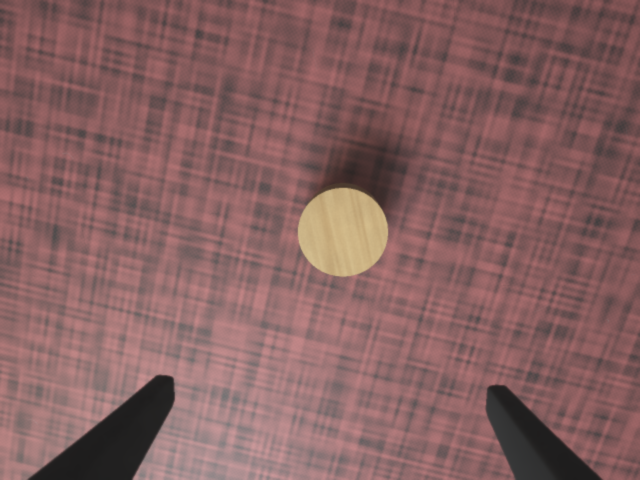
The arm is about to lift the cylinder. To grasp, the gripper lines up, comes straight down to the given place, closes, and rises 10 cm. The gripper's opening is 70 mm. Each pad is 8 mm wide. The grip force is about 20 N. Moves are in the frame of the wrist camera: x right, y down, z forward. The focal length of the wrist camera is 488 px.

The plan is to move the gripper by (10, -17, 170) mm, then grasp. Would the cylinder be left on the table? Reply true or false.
true

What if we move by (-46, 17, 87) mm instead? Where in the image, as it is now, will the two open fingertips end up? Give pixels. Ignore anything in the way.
(125, 365) and (297, 370)

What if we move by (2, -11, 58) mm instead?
(231, 305) and (434, 310)
